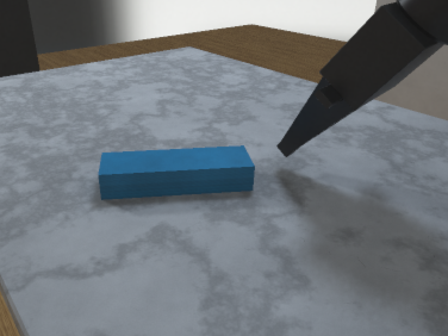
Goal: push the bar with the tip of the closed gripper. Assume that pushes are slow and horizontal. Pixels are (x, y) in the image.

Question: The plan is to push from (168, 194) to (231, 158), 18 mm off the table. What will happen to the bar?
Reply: It slides, and turns counterclockwise by about 25° (seen from above).
